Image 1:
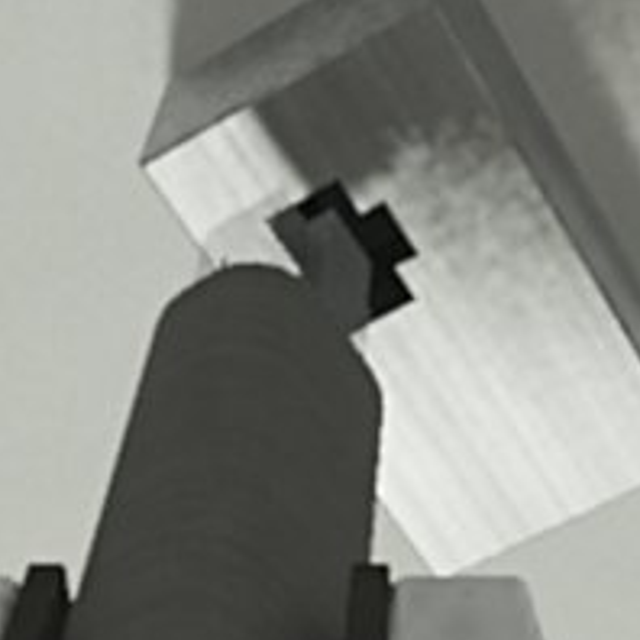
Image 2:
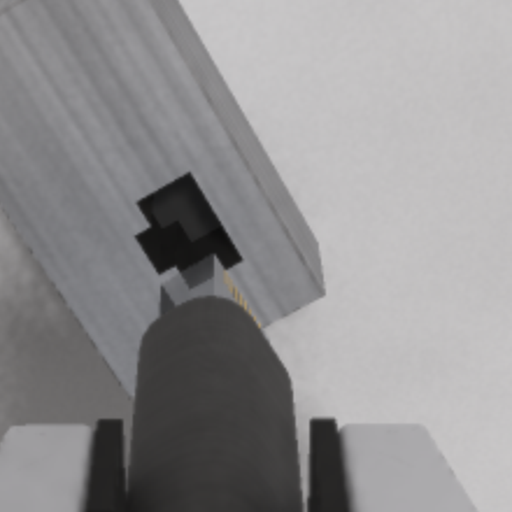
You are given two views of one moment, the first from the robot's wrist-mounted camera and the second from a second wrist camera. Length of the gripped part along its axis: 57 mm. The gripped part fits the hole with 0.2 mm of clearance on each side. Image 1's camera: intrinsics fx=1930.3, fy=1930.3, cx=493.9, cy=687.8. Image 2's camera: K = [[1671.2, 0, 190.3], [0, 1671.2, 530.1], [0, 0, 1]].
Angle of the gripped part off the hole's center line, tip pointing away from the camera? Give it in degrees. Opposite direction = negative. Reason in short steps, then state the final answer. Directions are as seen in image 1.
Tip at [290, 271]
30 mm back along its center line: [249, 489]
If it were straight, that would be at [249, 489]
The difference has a component of 0.0 px nearer to the camera
At about 13.72 px/mm, that's 0.0 / 13.72 = 0.0 mm
Its rear end leans asin(0.0 / 30) = 0° that way
Answer: 0

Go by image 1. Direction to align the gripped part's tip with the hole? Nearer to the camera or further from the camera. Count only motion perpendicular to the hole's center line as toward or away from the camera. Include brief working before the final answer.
Image 1: tip at [290, 271], hole at [341, 260]
Image 2: tip at [216, 310], hole at [190, 231]
Let g be the gap along the axis, d the offset away from image 1's camera, and s the offset to the right in image 1
s ≈ -3.7 mm
In image 1 it looks 1.4 mm out along the axis: 0.44 g + 0.9 d + 0.02 s = 1.4
In image 2 it looks 8.3 mm out along the axis: 0.35 g - 0.92 d - 0.15 s = 8.3
Solving: g = 11.6 mm, d = -4.0 mm
Answer: Further

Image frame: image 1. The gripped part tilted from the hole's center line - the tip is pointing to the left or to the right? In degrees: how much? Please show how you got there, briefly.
Tip at [290, 271]
30 mm back along its center line: [249, 489]
If it were straight, that would be at [249, 489]
The difference has a component of 0.0 px to the right
At about 16.45 px/mm, that's 0.0 / 16.45 = 0.0 mm
Its rear end leans asin(0.0 / 30) = 0° that way
Answer: 0°

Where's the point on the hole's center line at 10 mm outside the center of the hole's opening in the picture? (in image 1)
[333, 319]

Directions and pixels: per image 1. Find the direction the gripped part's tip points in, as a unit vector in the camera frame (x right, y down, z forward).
[0.00, -0.62, 0.79]

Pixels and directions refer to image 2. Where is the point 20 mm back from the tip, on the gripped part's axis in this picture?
[216, 392]

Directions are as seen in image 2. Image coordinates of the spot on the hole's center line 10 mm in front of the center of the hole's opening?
[189, 265]

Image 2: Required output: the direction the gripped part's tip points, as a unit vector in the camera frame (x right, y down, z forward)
[0.01, -0.51, 0.86]

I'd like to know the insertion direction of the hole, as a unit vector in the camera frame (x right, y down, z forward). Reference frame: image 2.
[0.01, -0.51, 0.86]

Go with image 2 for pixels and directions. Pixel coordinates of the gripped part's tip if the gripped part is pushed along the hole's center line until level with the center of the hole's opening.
[215, 270]

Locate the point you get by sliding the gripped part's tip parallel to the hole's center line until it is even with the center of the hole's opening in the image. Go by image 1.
[302, 205]
